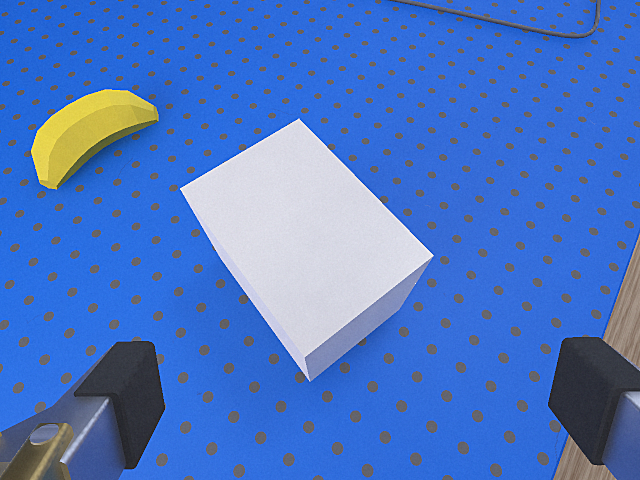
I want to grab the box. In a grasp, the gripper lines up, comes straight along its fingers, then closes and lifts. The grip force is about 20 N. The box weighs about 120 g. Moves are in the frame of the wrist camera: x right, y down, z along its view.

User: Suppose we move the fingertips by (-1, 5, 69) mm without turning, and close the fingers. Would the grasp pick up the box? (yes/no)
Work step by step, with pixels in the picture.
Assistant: Open fingertips: (220, 334) and (460, 332)
Their height above the table: 48 mm
Way in: clear.
The fingers overlap it by 31 mm from their tips.
They meet a corner or a slope.
That's too steep for friction to hold.
Answer: no
